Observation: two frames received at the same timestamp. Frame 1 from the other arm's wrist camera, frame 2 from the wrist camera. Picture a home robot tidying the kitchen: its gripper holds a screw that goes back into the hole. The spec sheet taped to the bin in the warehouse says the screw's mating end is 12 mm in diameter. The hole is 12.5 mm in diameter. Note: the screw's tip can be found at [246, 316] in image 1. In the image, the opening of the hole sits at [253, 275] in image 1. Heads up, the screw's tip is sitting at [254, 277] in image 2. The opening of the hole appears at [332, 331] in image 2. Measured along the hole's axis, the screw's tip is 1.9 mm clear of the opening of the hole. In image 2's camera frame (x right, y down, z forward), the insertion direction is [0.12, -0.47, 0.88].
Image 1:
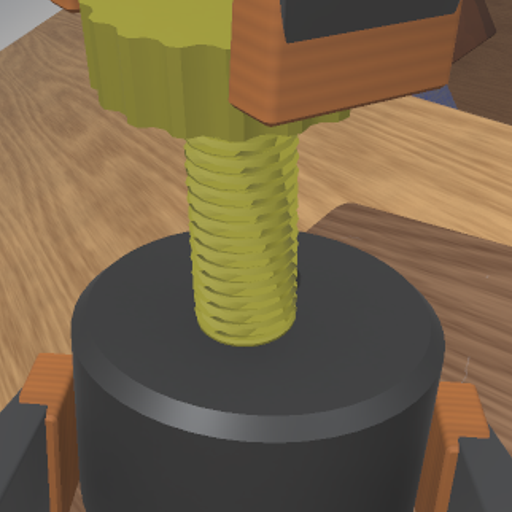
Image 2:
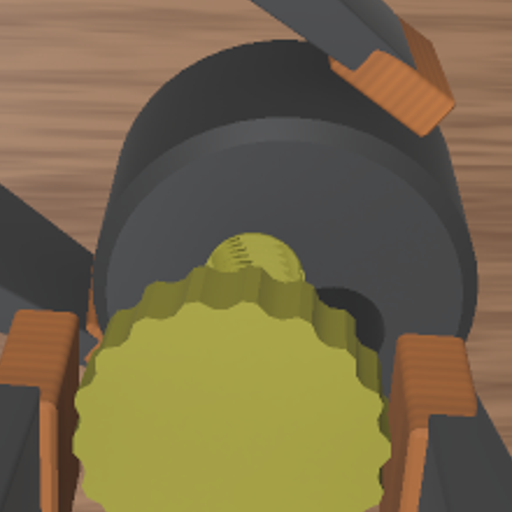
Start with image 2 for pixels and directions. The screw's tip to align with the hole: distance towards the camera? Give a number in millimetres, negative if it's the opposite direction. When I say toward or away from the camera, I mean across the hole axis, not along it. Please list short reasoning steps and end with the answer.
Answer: Image 2: tip at [254, 277], hole at [332, 331]
Image 1: tip at [246, 316], hole at [253, 275]
Let g be the gap along the axis, d the offset away from image 2's camera, and s the offset to the right in image 2
s ≈ -9.0 mm
In image 2 it looks -6.7 mm out along the axis: 0.53 g + 0.85 d + 0.04 s = -6.7
In image 1 it looks -4.8 mm out along the axis: 0.86 g + 0.34 d + 0.39 s = -4.8
Solving: g = 1.9 mm, d = -8.7 mm
Answer: -8.7
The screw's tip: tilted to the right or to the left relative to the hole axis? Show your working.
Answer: Tip at [254, 277]
30 mm back along its center line: [235, 398]
If it were straight, that would be at [248, 431]
The difference has a component of 12.0 px to the left
At about 10.4 px/mm, that's 12.0 / 10.4 = 1.2 mm
Its back end leans asin(1.2 / 30) = 2° that way, so its tip points to the right
Answer: Right
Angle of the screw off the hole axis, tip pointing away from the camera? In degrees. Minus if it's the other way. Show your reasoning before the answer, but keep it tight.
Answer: Tip at [254, 277]
30 mm back along its center line: [235, 398]
If it were straight, that would be at [248, 431]
The difference has a component of 31.6 px nearer to the camera
At about 8.52 px/mm, that's 31.6 / 8.52 = 3.7 mm
Its back end leans asin(3.7 / 30) = 7° that way, so its tip points further from the camera
Answer: 7
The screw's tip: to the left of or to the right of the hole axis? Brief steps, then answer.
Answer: Tip at [254, 277], hole at [332, 331]
Gap along the axis ≈ 1.9 mm
Pushed straight in, it lands at [254, 269]
Its miss has a component of 76.9 px to the left
Scale that way ≈ 8.53 px/mm
Offset = 76.9 / 8.53 = 9.0 mm
Answer: Left
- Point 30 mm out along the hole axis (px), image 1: [267, 47]
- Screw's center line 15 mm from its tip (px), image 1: [242, 208]
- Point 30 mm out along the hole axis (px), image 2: [341, 491]
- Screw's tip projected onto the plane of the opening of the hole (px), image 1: [245, 329]
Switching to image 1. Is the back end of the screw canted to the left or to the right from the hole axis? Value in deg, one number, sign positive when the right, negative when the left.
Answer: -4
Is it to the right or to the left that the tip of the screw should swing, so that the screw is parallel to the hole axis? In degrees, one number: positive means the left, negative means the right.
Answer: 4
